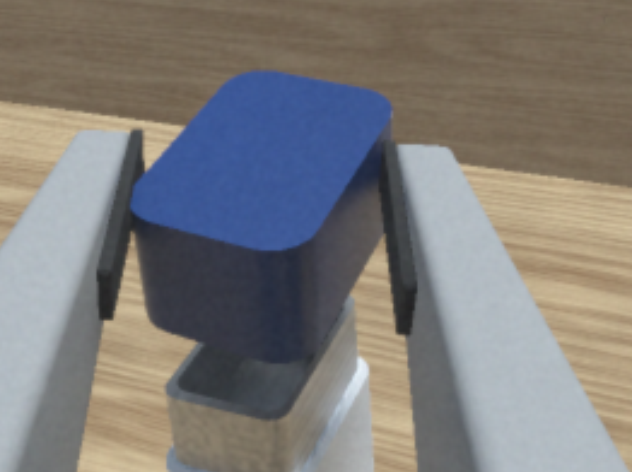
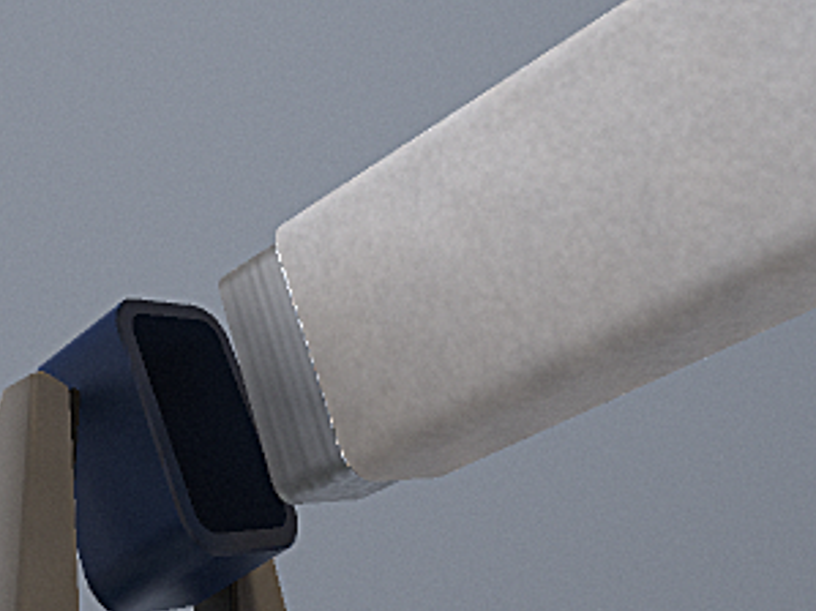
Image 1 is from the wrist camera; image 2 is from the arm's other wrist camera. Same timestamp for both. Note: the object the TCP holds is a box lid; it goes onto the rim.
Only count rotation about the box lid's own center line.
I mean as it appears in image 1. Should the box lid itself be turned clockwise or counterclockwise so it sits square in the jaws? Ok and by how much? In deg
23.3° counterclockwise
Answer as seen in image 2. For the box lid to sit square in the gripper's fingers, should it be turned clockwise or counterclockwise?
Clockwise
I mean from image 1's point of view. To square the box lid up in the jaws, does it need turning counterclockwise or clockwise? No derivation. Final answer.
Counterclockwise
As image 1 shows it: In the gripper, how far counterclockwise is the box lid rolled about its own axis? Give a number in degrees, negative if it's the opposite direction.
-23.3
